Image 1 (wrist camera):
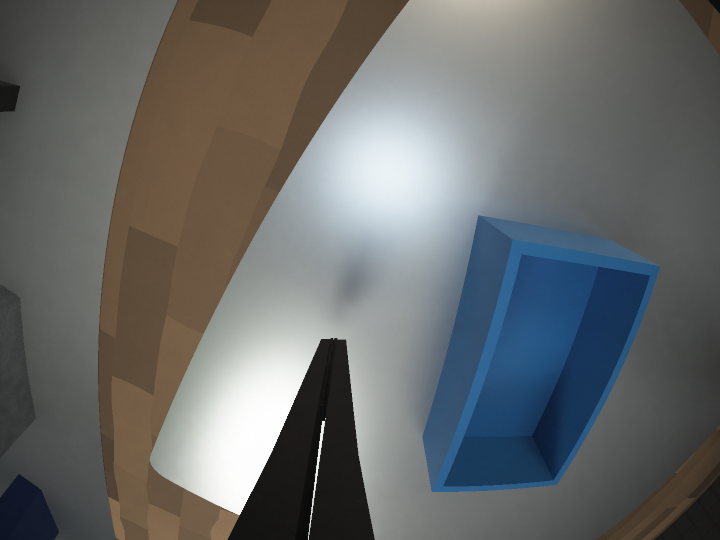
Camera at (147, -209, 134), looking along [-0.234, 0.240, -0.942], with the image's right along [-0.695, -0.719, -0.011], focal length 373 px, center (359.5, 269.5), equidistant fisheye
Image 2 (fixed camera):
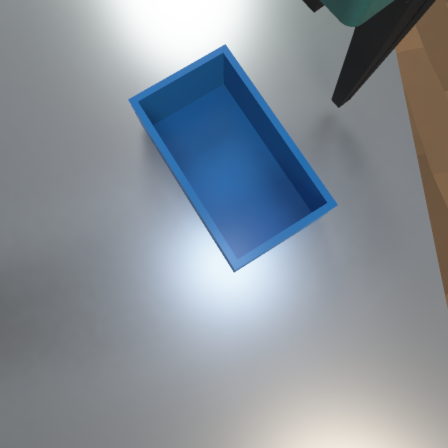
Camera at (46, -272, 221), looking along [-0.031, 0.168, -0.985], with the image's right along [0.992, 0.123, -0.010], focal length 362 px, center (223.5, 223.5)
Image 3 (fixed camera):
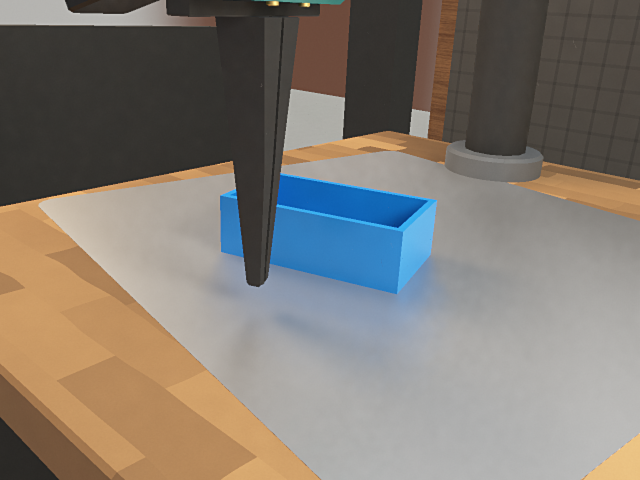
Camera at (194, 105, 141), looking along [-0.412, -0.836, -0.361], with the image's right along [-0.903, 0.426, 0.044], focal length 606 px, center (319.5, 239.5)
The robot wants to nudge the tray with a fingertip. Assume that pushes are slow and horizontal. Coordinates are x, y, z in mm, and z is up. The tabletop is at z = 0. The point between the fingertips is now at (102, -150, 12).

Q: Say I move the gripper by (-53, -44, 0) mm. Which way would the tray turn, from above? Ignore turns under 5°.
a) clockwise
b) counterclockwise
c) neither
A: c
